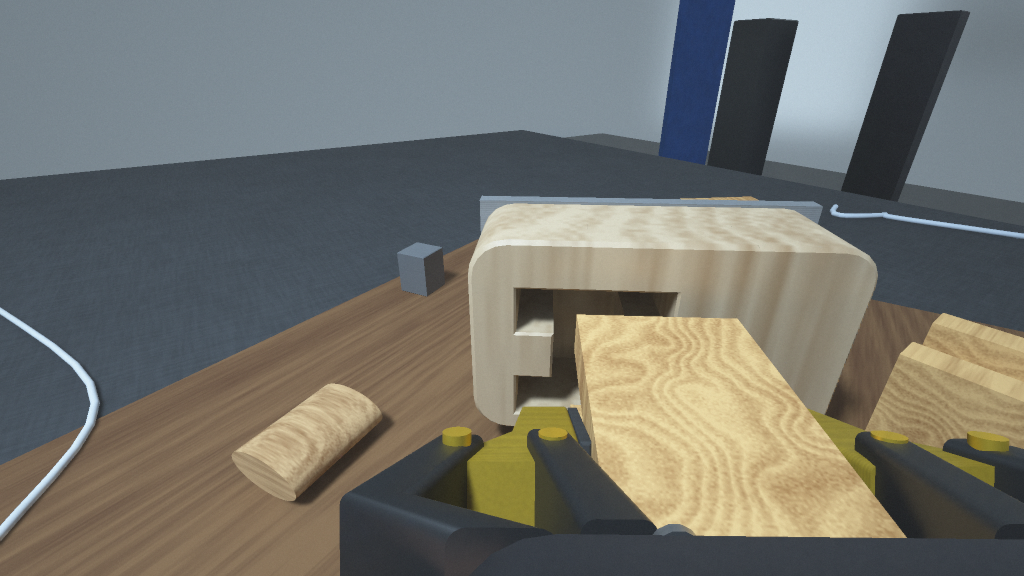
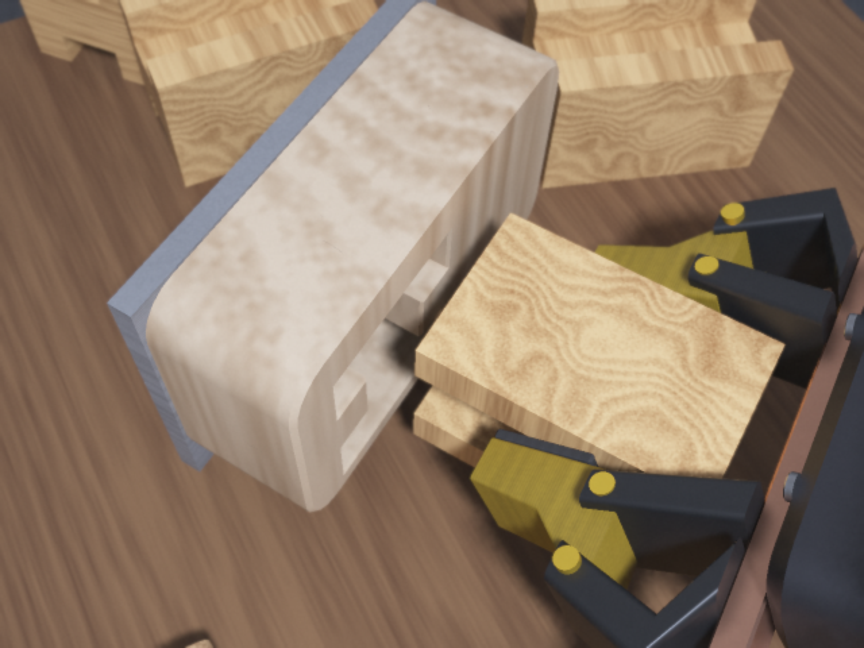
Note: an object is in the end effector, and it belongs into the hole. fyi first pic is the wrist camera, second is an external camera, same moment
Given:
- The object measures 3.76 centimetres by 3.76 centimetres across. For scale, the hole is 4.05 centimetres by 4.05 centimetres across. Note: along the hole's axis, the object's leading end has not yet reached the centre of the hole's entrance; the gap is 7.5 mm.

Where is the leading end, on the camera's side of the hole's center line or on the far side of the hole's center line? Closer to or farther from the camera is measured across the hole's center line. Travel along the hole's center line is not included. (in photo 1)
far side
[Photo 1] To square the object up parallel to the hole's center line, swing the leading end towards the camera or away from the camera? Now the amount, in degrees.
0.0°
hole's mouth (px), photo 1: (590, 358)
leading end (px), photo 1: (646, 380)
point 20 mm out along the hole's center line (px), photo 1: (597, 409)
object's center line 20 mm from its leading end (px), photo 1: (665, 438)
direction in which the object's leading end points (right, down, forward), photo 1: [0.05, -0.44, 0.90]
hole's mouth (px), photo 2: (395, 356)
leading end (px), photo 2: (460, 327)
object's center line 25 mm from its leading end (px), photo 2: (565, 381)
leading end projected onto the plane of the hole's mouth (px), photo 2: (430, 310)
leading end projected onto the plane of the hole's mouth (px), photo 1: (640, 363)
